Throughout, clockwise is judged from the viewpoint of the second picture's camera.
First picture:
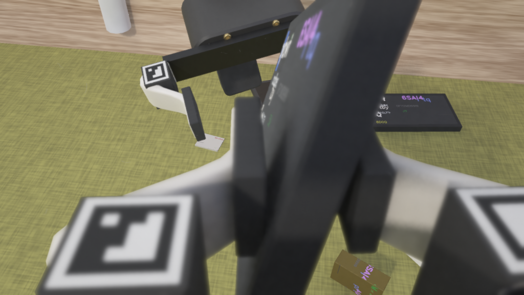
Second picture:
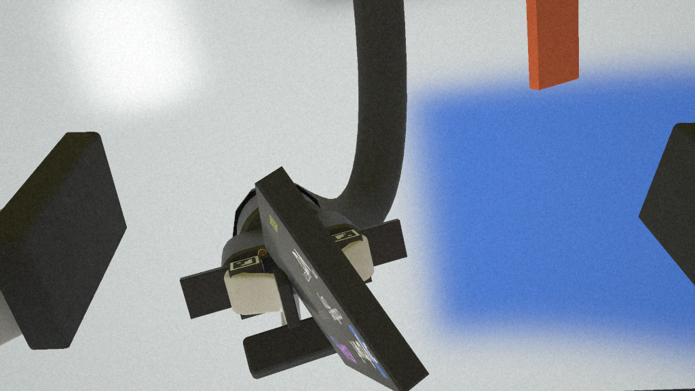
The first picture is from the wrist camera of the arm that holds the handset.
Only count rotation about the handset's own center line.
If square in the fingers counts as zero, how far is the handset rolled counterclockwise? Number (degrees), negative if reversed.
+19.4
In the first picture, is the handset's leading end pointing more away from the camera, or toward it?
away
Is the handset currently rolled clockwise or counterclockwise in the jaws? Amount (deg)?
counterclockwise, 19.4°
